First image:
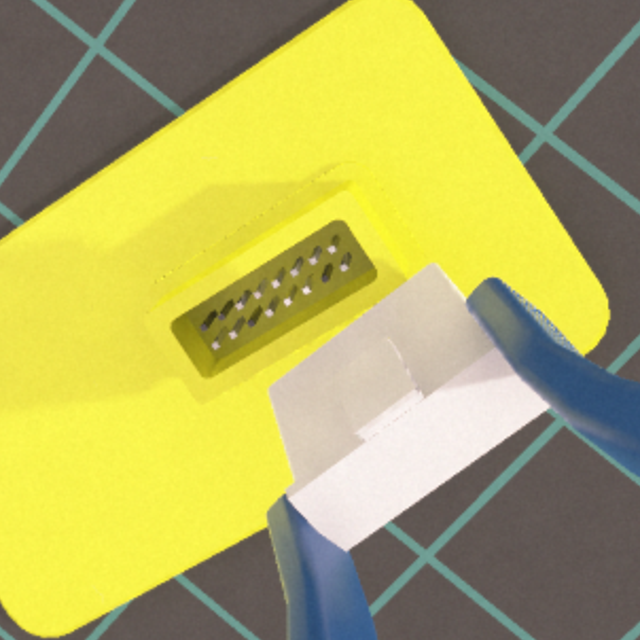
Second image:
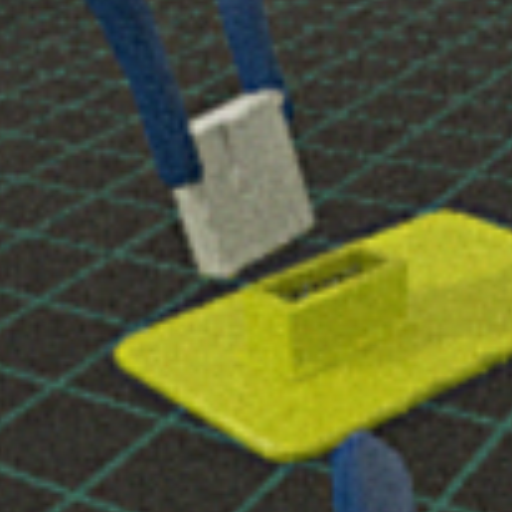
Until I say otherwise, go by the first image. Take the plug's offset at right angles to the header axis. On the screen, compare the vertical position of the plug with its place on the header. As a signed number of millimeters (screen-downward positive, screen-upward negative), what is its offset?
+4.0 mm

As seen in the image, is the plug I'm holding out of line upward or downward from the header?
downward

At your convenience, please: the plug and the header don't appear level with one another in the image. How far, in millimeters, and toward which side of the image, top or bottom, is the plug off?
Toward the bottom, 4.0 mm

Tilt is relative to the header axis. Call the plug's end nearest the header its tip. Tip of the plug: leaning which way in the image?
Left

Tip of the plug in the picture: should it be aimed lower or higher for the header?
lower

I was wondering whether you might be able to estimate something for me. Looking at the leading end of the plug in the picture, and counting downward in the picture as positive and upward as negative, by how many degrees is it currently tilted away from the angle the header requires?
-8°

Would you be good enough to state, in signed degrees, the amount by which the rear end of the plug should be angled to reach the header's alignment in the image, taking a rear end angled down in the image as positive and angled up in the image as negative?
-8°

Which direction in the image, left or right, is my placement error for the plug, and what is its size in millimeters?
Right, 11.2 mm

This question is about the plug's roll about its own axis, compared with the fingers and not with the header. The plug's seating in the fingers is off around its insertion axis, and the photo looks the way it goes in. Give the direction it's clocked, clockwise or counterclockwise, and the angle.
clockwise, 11°

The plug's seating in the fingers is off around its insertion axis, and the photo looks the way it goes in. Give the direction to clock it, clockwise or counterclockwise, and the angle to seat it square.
counterclockwise, 11°

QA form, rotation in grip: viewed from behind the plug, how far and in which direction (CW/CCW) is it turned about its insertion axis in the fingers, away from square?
11° CW

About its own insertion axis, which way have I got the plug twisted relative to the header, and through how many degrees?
Counterclockwise, through 6 degrees.

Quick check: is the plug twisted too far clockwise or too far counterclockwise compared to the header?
counterclockwise

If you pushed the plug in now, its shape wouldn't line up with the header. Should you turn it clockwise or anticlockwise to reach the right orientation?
Turn it clockwise.
